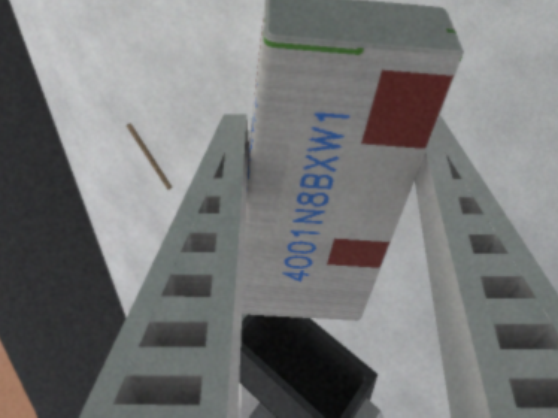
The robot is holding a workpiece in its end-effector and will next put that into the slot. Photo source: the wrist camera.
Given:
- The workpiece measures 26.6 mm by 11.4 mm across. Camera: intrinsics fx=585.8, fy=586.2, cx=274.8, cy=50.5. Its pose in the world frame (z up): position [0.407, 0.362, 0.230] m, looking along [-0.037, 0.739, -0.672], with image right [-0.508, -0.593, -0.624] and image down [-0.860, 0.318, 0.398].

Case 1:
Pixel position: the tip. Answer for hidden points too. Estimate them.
(296, 292)

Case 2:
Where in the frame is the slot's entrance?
(301, 355)

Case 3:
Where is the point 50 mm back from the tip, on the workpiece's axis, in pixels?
(337, 122)

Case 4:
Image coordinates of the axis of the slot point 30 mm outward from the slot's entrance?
(301, 301)

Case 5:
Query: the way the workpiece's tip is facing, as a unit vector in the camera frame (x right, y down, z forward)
[-0.11, 0.78, 0.61]

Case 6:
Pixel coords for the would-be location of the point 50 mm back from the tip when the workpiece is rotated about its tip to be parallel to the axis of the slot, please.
(297, 151)

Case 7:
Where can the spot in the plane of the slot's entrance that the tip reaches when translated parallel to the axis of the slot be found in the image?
(296, 330)

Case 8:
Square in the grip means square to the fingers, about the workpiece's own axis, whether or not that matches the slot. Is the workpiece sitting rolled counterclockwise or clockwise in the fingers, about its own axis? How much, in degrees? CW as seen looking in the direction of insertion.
counterclockwise, 0.4°

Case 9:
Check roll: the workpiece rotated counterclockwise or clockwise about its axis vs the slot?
counterclockwise

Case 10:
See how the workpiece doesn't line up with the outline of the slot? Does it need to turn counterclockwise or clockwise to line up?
clockwise

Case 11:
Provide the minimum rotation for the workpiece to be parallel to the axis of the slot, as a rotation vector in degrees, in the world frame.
[-8, -6, 2]

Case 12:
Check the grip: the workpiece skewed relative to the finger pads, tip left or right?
left

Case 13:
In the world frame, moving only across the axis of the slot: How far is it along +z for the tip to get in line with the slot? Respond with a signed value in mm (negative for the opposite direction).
+3.7

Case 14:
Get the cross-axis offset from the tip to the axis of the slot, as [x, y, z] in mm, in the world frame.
[-3.6, -2.2, 3.7]

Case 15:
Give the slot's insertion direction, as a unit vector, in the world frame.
[-0.65, 0.73, -0.21]

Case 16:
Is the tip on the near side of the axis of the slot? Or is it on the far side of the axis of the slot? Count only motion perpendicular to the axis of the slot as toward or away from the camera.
far side

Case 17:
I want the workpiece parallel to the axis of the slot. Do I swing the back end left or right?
left

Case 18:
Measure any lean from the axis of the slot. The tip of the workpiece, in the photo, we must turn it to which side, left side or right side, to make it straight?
right

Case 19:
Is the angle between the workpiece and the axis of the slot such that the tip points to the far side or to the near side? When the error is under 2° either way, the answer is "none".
near side

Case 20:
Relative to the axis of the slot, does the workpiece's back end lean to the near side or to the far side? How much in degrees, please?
far side, 7.1°

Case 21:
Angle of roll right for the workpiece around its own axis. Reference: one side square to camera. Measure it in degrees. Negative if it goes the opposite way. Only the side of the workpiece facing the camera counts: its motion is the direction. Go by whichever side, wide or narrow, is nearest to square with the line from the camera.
+14.0
